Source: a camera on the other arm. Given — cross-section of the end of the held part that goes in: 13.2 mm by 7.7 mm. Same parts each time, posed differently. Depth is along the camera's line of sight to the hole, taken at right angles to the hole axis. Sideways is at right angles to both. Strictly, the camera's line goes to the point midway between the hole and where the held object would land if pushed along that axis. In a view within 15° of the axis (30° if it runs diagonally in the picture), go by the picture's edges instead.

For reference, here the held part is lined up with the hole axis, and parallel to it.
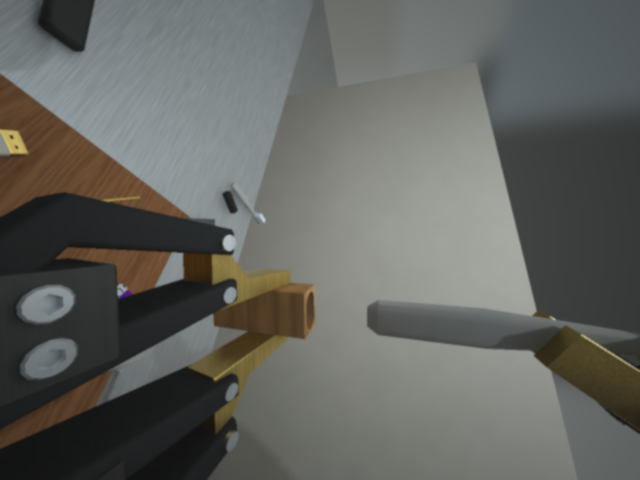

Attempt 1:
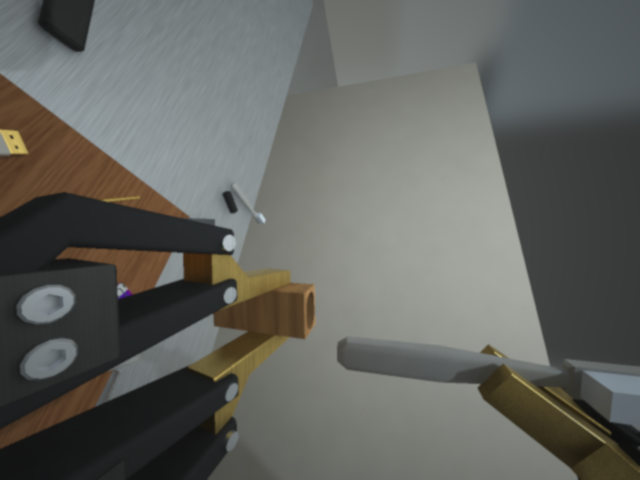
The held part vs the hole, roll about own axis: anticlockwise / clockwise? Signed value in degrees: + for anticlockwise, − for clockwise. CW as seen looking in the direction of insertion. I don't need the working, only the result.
0
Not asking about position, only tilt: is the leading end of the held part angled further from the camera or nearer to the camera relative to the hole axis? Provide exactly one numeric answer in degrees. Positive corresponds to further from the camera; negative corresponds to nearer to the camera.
-3
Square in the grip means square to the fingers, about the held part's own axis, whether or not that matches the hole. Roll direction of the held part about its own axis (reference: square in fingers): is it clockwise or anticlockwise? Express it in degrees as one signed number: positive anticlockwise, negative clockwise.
0
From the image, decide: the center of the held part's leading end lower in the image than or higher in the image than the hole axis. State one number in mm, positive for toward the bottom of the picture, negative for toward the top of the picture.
14.2
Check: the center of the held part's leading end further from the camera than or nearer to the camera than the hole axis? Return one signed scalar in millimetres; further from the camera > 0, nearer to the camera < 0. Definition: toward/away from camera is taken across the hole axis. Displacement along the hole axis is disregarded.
9.9
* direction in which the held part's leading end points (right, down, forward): [-0.97, 0.00, 0.22]
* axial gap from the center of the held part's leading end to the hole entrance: 10.8 mm

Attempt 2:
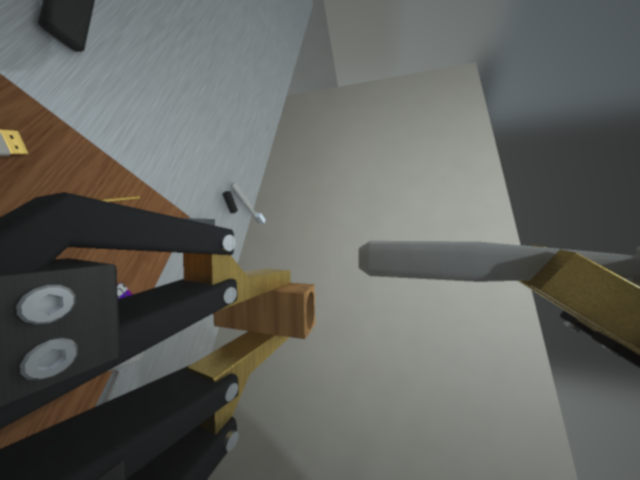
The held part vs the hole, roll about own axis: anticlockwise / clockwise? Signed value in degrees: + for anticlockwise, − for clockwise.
1
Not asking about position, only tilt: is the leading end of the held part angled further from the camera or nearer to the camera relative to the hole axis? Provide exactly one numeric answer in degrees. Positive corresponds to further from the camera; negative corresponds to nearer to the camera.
0
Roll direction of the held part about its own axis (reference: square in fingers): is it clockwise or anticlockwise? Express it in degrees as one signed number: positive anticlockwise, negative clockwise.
0
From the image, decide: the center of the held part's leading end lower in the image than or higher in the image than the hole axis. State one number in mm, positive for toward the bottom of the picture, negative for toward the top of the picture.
-21.2
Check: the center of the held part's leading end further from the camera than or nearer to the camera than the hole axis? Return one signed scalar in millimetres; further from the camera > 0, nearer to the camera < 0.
-7.2
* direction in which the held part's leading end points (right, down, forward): [-0.96, -0.01, 0.28]
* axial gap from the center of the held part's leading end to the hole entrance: 19.8 mm

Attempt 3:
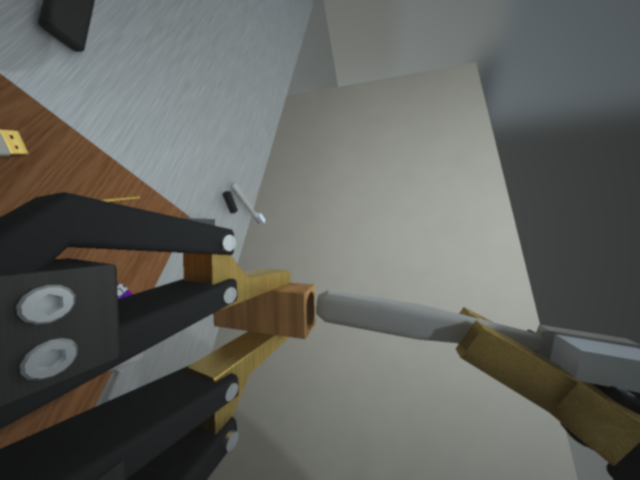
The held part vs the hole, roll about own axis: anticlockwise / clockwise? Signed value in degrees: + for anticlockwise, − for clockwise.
0
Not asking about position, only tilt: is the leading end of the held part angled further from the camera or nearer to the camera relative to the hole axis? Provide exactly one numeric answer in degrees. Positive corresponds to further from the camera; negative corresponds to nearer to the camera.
-7
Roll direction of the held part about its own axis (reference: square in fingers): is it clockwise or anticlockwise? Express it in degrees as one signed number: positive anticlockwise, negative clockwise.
0
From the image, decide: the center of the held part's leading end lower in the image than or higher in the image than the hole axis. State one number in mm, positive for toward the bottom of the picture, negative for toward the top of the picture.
-2.7
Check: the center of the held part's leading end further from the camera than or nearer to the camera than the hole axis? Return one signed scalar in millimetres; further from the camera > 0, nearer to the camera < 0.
-1.2
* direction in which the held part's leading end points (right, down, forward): [-0.97, -0.11, 0.19]
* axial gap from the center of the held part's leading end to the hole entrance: 3.0 mm

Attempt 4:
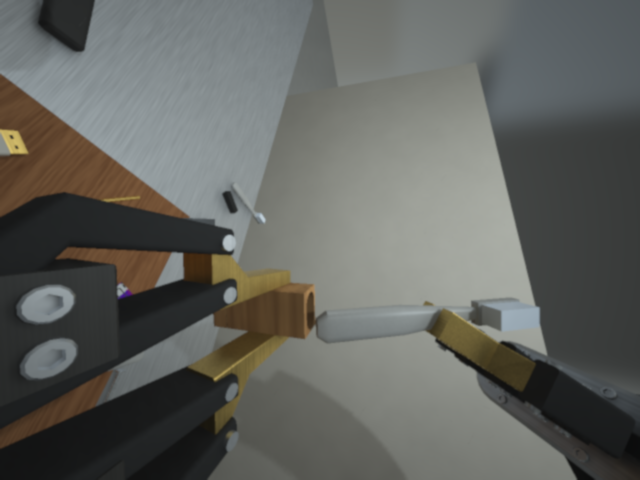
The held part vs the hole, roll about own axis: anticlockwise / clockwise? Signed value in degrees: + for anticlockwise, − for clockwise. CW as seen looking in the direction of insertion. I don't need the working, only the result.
-4
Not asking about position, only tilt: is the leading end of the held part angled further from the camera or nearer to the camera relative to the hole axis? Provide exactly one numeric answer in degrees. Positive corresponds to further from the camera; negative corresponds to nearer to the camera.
-26
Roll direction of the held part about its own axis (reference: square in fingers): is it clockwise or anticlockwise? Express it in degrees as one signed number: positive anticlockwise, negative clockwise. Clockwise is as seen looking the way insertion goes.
0
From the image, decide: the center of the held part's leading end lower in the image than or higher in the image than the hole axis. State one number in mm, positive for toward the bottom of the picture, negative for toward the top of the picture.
6.4
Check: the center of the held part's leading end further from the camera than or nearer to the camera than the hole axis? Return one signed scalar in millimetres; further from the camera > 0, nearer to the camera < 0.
2.8
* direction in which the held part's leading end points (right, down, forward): [-0.98, 0.01, -0.20]
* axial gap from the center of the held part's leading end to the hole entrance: 2.6 mm

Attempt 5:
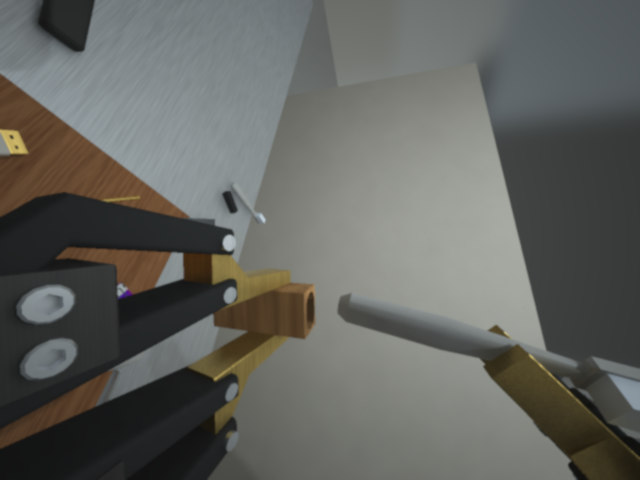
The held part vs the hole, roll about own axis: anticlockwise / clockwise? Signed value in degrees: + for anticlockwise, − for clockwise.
26
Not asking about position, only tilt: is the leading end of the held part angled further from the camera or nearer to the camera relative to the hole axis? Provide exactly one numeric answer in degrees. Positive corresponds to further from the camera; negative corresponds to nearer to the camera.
-5
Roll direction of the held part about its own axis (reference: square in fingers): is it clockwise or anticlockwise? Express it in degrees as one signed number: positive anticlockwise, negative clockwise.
26
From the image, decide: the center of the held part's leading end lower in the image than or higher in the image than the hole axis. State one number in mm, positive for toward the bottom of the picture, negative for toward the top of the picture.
-3.2
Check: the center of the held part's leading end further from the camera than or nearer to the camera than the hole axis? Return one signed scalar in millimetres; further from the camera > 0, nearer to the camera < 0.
-1.2
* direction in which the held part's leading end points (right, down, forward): [-0.95, -0.20, 0.25]
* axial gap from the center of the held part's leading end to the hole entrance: 11.9 mm

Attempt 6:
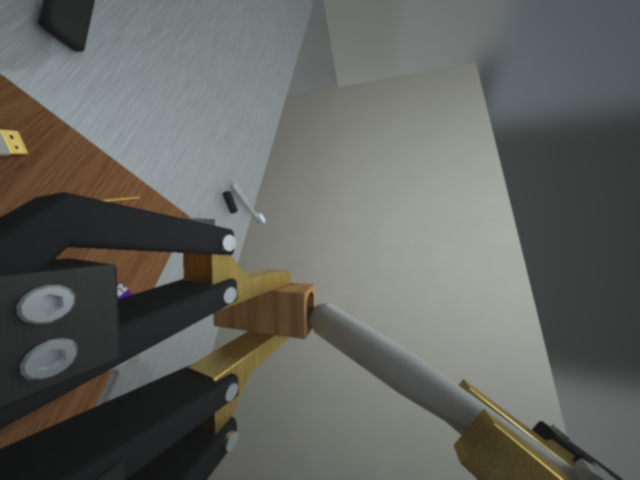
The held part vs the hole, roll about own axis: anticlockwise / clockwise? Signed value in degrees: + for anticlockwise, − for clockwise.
-11
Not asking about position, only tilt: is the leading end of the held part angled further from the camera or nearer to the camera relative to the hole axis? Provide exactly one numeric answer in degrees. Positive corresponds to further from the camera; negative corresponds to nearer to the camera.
9
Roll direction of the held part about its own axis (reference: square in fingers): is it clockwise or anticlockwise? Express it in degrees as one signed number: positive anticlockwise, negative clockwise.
3
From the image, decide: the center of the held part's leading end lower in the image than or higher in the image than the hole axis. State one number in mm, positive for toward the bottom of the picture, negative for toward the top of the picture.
0.9
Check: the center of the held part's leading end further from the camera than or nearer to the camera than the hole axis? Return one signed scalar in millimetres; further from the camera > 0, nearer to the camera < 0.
0.4
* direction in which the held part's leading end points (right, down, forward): [-0.79, -0.35, 0.50]
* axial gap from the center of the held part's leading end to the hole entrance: 1.7 mm

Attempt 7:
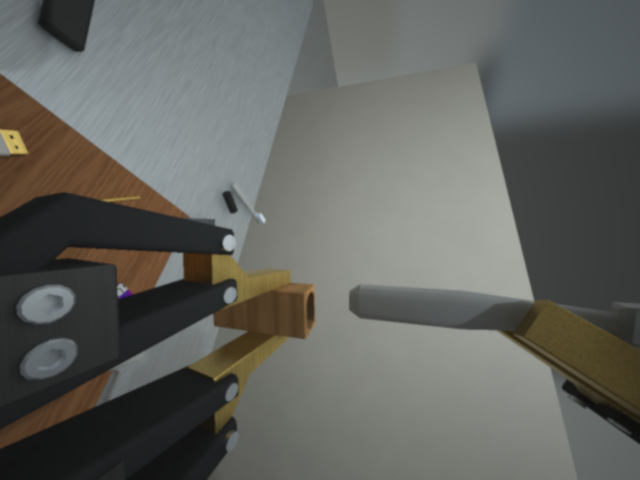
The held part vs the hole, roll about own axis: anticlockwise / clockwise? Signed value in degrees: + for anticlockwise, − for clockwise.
1
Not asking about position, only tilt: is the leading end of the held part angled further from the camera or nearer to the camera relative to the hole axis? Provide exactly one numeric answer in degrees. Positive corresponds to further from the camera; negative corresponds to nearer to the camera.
0
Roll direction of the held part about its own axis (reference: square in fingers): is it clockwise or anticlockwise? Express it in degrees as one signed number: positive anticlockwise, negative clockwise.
21
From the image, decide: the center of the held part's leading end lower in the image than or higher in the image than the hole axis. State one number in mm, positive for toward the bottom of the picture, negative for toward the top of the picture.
-5.2
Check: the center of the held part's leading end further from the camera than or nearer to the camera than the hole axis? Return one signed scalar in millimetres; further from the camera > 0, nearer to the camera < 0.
-2.2
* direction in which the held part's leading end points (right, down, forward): [-0.96, -0.01, 0.28]
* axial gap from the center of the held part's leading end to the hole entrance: 16.2 mm
